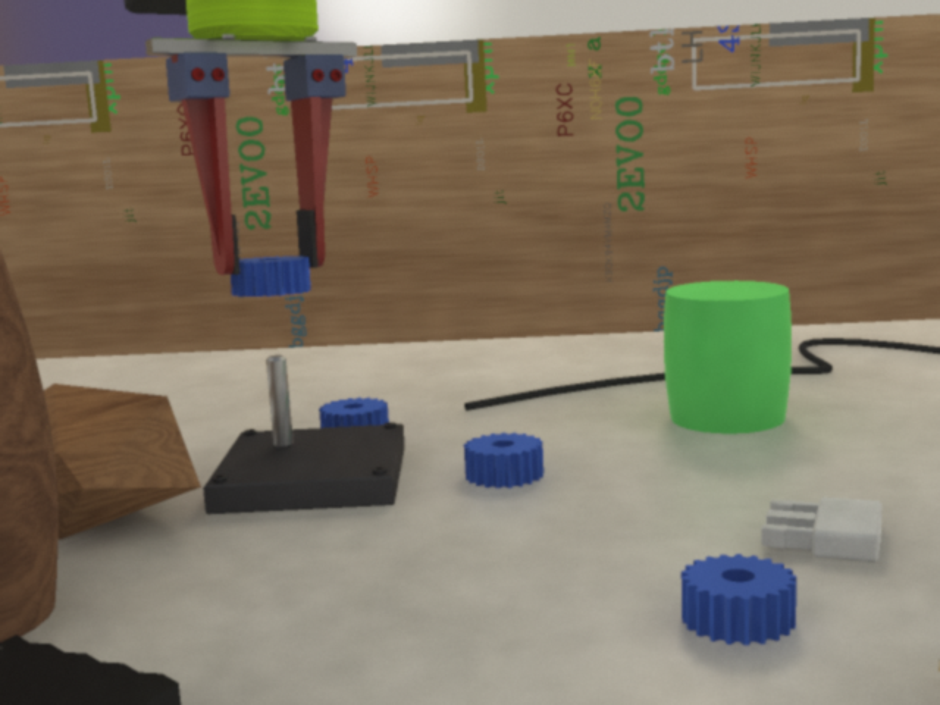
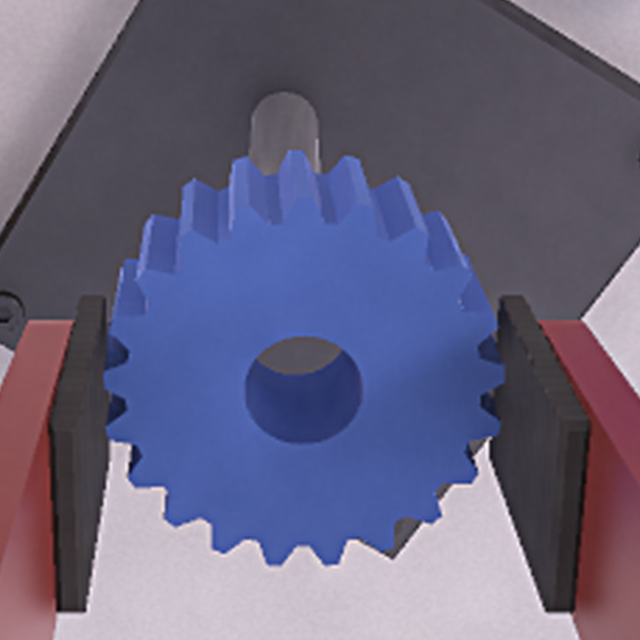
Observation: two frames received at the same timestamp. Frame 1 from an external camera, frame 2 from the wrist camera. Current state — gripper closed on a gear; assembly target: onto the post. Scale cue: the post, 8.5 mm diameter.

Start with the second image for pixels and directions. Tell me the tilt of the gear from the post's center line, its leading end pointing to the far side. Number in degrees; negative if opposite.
3
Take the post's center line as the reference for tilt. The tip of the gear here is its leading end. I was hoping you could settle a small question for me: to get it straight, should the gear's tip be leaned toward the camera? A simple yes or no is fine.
Yes
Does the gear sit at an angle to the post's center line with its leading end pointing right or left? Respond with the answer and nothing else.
left
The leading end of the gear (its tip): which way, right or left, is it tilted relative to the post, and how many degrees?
Left, 2°
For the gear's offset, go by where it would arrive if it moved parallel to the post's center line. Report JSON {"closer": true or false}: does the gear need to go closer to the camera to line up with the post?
{"closer": false}
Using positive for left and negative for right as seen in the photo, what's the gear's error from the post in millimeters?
-1 mm
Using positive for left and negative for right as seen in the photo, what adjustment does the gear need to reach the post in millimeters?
+1 mm
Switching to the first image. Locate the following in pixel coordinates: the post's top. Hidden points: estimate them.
(275, 356)
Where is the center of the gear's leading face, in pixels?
(271, 292)
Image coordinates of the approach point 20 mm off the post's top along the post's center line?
(271, 309)
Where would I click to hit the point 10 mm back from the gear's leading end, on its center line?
(269, 268)
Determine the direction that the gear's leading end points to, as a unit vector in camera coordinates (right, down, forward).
[0.04, 0.99, 0.15]
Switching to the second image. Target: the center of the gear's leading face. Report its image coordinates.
(295, 325)
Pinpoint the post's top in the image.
(283, 228)
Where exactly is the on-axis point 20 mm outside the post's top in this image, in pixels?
(283, 305)
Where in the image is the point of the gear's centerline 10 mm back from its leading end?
(301, 371)
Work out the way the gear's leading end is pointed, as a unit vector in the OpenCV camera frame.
[0.00, -0.33, 0.95]
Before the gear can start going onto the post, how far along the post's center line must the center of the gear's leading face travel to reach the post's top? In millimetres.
27 mm
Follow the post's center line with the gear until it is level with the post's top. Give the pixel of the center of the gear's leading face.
(294, 219)
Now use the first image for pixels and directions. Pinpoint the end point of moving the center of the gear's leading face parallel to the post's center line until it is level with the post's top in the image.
(277, 355)
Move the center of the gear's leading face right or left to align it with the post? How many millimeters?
1 mm left
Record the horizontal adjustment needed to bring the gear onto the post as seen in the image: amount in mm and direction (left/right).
1 mm left
